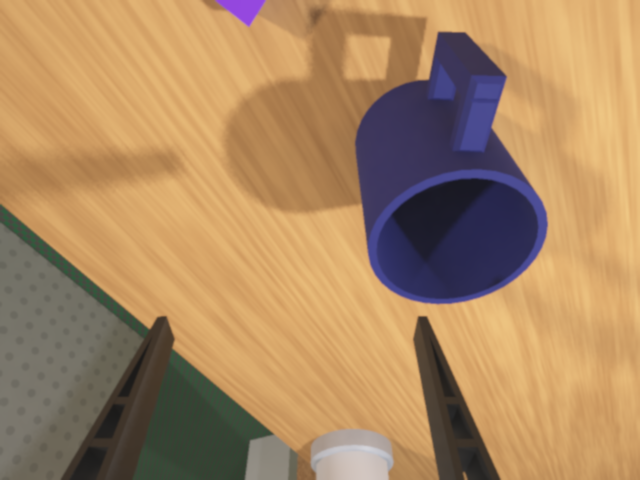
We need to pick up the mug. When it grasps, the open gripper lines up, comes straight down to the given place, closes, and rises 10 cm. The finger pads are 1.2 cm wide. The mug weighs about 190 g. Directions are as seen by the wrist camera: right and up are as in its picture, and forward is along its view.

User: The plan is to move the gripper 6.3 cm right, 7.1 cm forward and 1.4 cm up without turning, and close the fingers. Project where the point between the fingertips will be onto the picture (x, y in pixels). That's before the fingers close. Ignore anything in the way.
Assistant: (429, 270)

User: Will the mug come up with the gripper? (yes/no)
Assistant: no

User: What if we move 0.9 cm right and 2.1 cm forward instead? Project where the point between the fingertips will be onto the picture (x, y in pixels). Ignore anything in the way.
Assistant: (320, 317)

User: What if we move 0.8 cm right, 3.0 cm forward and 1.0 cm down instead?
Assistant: (318, 338)
